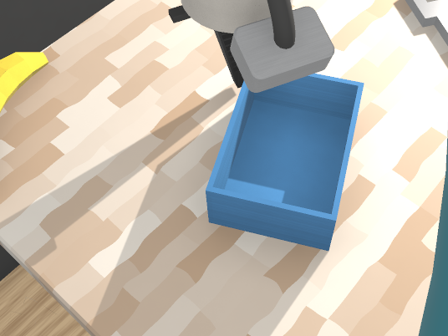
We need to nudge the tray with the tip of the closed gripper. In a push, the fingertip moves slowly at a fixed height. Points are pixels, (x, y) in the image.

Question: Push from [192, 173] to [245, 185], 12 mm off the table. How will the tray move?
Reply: It slides, and turns counterclockwise by about 15° (seen from above).
